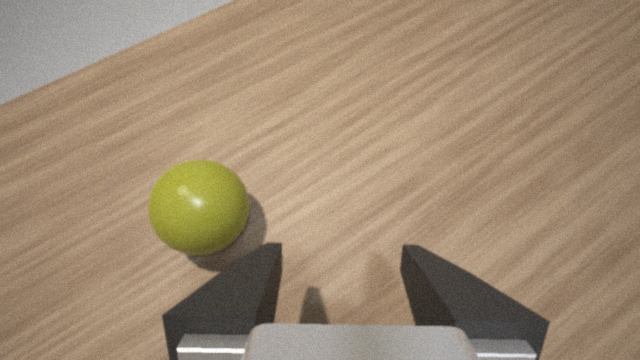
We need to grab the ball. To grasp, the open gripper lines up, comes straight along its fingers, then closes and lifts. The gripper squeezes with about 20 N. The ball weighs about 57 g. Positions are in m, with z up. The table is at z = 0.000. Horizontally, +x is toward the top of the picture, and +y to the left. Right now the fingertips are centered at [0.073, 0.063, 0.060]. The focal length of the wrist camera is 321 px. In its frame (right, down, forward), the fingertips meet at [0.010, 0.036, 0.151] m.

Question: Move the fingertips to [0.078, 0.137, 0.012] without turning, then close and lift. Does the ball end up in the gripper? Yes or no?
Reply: No
